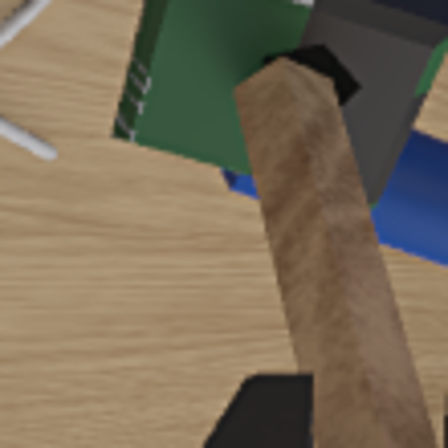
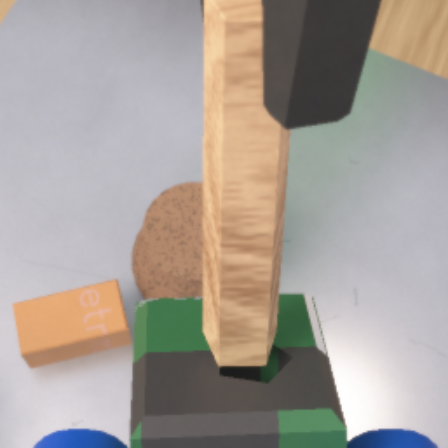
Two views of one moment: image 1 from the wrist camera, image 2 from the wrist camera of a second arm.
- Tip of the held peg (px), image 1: [282, 94]
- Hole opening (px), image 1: [308, 83]
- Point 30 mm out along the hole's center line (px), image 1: [283, 333]
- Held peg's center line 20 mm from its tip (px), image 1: [326, 262]
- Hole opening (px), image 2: [251, 359]
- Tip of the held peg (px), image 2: [240, 341]
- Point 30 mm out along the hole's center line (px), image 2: [252, 116]
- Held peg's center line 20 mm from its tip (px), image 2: [245, 213]
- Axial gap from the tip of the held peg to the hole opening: 0.10 cm
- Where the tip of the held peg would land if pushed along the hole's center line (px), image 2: [240, 349]
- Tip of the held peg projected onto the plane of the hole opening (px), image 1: [283, 87]

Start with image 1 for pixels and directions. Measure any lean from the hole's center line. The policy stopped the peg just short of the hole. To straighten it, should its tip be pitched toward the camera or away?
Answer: Its tip should be pitched away from the camera.

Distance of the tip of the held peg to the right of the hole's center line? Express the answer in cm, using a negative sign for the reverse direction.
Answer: -0.21

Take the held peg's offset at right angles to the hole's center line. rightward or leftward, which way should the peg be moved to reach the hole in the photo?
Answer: rightward

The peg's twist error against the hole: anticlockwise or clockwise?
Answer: The twist error is anticlockwise.

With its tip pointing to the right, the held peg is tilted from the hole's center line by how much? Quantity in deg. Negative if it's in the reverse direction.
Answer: -14.2

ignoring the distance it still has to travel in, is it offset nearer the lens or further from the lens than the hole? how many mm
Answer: further from the lens, 0.8 mm
